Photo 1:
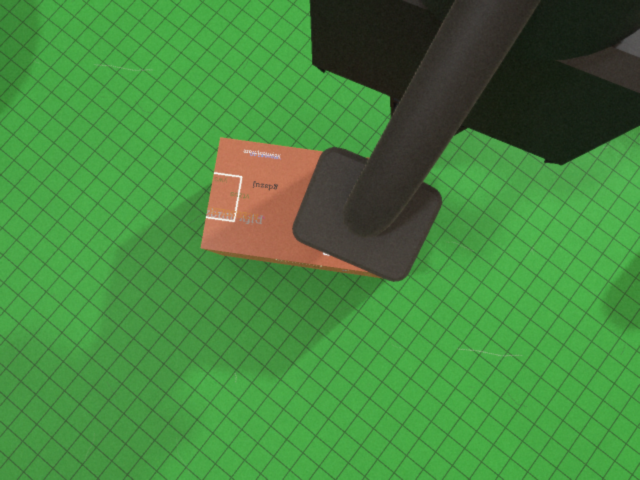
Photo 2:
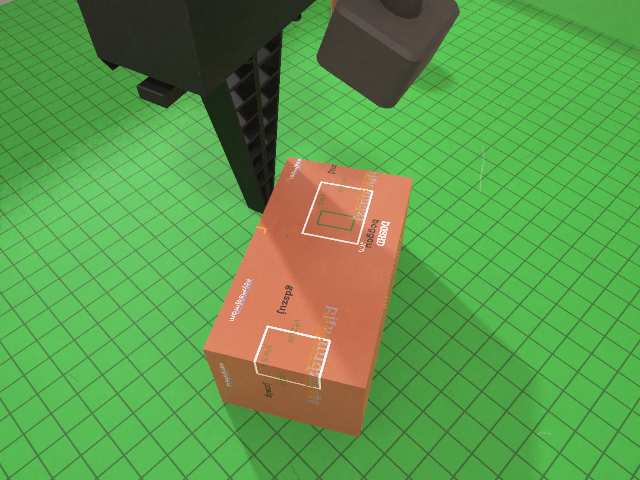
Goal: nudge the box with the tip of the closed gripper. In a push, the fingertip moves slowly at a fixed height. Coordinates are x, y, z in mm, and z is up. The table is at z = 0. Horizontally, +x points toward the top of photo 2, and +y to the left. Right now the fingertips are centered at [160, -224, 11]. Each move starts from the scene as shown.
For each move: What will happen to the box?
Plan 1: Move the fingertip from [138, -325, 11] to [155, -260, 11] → It slides, and turns counterclockwise by about 35° (seen from above).
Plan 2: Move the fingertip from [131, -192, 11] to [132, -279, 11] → It slides, and turns clockwise by about 40° (seen from above).
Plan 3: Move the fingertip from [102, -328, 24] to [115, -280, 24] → It slides, and turns counterclockwise by about 15° (seen from above).
